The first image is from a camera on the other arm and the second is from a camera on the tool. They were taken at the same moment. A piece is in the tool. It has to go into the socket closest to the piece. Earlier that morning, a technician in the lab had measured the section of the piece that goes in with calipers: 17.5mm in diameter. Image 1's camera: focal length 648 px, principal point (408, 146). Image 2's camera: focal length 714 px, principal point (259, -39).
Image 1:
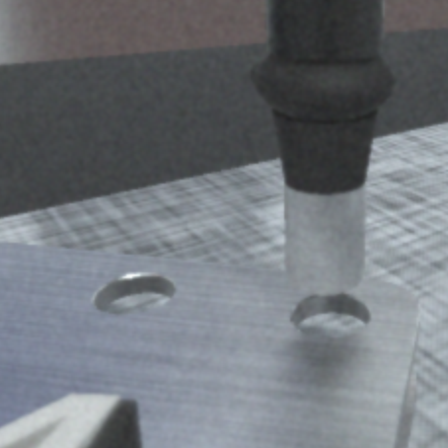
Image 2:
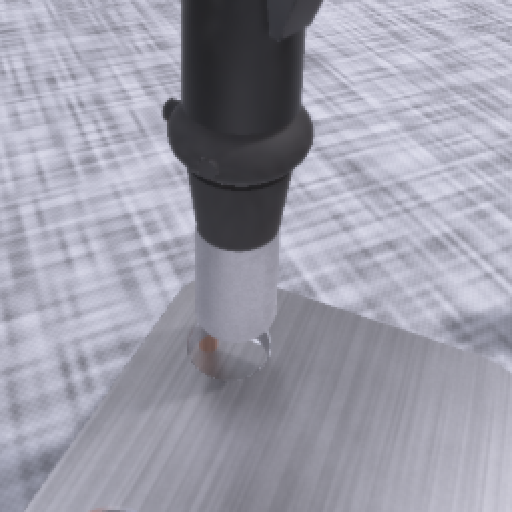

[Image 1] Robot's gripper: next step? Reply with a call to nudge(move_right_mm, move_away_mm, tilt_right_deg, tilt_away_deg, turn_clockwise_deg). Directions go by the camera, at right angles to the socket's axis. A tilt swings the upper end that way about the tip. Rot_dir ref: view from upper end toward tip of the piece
nudge(1.3, 1.4, 0, 0, 0)

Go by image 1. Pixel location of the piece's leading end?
(325, 276)

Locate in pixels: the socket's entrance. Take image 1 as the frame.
(330, 313)

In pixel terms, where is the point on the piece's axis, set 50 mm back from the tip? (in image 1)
(325, 55)

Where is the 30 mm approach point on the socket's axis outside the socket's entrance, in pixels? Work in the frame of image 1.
(331, 194)

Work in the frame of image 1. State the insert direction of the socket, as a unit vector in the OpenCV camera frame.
[-0.04, 0.95, 0.31]

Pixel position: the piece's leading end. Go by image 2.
(235, 311)

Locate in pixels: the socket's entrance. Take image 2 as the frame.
(229, 343)

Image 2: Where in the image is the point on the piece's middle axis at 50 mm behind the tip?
(241, 106)

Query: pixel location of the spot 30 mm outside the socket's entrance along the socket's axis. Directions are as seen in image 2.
(232, 232)

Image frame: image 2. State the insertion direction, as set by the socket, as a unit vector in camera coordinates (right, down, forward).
[-0.03, 0.95, 0.32]

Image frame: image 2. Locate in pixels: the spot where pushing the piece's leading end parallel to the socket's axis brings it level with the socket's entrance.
(234, 349)

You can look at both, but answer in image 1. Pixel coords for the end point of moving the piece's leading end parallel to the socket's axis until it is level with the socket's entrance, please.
(325, 317)

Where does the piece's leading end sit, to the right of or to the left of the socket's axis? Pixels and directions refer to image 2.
Right

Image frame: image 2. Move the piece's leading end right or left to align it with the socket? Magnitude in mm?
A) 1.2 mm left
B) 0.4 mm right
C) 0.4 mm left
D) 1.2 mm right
A
